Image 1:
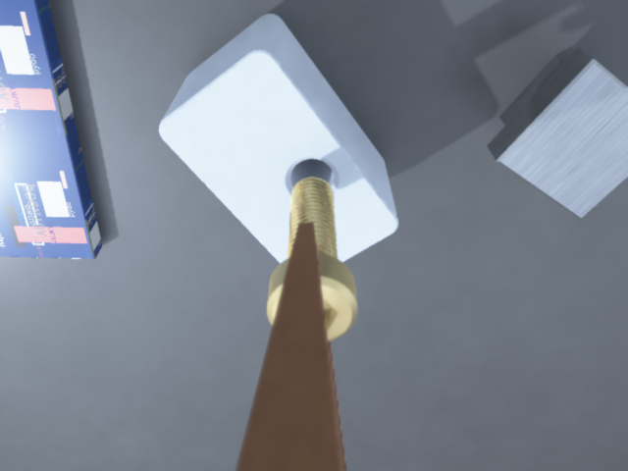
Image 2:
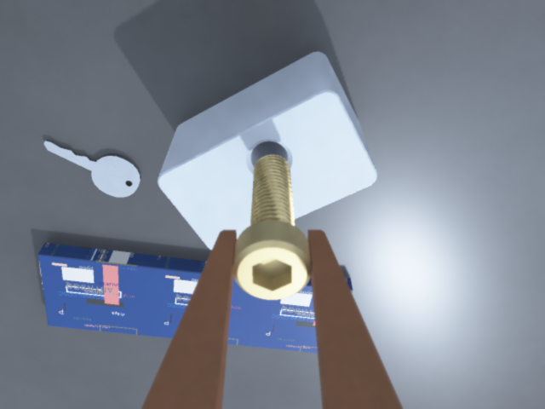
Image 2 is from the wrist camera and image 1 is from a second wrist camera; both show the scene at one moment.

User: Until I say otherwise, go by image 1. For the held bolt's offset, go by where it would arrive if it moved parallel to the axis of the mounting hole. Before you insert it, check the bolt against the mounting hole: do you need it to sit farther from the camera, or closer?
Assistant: Closer

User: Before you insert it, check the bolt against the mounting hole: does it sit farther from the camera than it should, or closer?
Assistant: Farther
